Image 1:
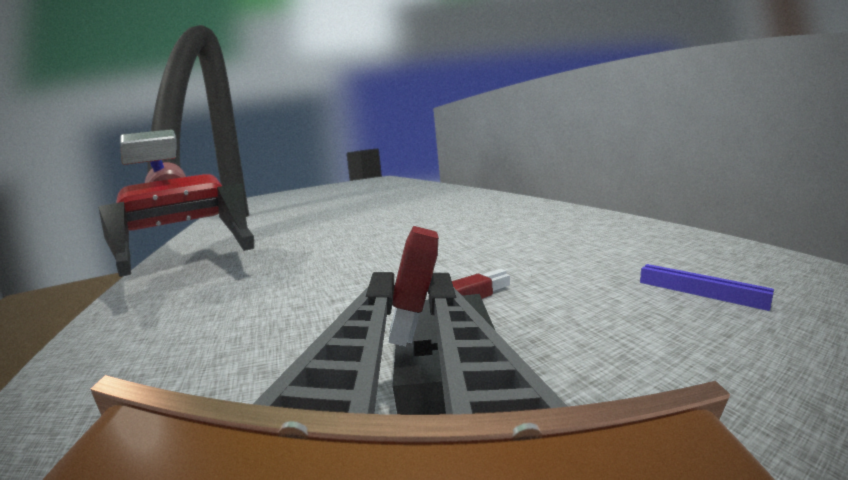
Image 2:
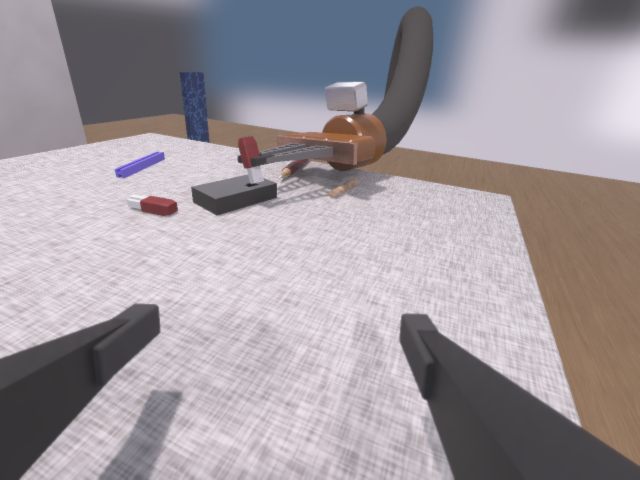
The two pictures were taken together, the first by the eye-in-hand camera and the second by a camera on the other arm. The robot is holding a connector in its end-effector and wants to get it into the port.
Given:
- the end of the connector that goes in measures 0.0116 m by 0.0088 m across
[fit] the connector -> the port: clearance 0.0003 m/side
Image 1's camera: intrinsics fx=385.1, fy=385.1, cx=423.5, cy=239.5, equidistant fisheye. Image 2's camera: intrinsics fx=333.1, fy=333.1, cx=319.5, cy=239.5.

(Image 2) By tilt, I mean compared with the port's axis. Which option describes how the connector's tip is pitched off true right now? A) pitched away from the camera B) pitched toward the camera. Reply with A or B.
B
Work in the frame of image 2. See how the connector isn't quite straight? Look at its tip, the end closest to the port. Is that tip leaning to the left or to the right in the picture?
Right
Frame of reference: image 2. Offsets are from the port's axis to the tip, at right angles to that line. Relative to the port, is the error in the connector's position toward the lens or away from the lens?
Toward the lens
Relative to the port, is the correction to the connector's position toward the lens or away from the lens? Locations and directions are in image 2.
Away from the lens
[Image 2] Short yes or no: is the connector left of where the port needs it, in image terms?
No
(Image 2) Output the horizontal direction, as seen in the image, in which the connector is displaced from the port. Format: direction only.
right
